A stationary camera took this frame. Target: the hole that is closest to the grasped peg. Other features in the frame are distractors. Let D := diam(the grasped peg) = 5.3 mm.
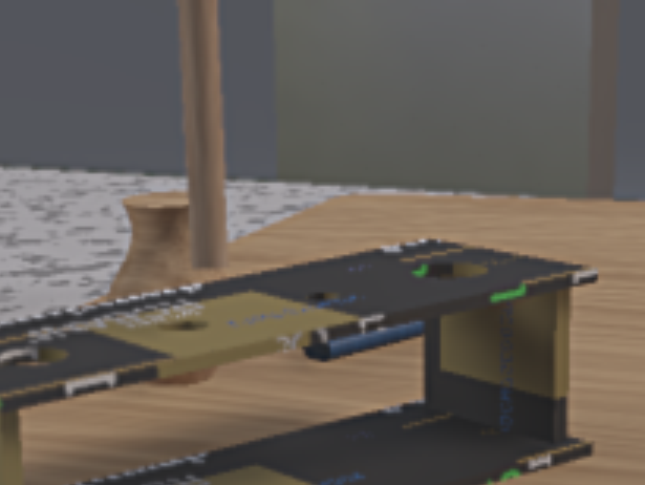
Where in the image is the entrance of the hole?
(183, 325)
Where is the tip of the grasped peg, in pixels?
(210, 268)
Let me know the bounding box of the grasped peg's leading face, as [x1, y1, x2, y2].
[191, 266, 229, 269]
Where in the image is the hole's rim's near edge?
(183, 330)
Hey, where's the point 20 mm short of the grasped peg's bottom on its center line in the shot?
(203, 124)
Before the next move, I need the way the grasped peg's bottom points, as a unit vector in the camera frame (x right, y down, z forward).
[0.07, 0.99, 0.13]
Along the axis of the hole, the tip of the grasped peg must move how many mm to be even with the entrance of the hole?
8.6 mm
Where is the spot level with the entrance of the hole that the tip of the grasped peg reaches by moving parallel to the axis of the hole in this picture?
(212, 327)
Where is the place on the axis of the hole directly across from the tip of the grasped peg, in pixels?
(181, 266)
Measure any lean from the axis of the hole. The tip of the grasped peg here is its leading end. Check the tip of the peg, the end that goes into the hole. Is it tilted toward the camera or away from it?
Toward the camera
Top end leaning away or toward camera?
away
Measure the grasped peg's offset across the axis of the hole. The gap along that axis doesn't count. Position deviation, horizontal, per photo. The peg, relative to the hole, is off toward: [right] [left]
Right
